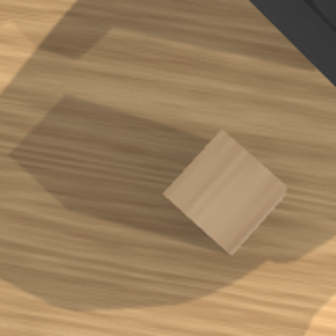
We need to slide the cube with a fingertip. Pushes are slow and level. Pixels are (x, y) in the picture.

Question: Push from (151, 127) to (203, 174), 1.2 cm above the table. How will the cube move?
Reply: It slides along with almost no turn.
